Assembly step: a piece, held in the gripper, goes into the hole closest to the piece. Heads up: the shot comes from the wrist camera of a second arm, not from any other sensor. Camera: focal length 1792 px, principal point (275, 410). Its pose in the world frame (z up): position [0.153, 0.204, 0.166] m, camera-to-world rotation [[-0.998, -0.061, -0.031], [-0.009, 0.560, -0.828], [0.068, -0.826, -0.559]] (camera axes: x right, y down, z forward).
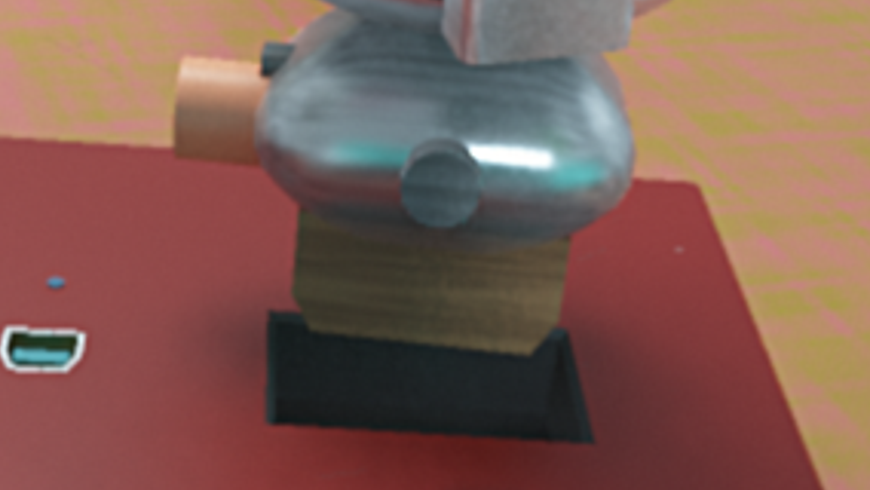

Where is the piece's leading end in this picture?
(421, 315)
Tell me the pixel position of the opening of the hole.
(424, 374)
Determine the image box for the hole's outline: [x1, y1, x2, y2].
[273, 314, 585, 439]
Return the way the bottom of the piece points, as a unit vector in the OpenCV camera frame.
[-0.07, 0.88, 0.47]
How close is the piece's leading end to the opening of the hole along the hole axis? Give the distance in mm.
2 mm
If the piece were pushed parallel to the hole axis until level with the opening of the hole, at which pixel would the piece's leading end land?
(419, 331)
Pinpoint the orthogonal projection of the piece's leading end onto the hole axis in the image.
(426, 357)
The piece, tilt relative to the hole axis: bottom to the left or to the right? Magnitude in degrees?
1° right
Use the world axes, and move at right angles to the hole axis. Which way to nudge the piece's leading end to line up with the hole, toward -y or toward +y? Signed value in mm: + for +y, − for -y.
10
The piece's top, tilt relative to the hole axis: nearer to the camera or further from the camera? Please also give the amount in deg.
6° further
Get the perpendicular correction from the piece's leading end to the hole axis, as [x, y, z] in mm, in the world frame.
[0.0, 9.6, 0.0]
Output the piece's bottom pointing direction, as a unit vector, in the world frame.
[0.00, 0.11, -0.99]
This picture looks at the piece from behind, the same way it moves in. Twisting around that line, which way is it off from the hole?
Clockwise.
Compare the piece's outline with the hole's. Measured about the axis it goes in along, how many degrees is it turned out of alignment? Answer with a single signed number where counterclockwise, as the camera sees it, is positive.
-6 degrees
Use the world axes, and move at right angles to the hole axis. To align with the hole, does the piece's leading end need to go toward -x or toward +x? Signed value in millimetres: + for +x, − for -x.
0
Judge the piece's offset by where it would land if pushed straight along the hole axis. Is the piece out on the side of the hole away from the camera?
Yes
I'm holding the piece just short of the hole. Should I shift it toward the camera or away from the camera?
I should shift it toward the camera.
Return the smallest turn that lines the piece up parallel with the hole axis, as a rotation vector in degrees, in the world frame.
[-6, 0, 0]
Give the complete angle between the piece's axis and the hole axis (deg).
6
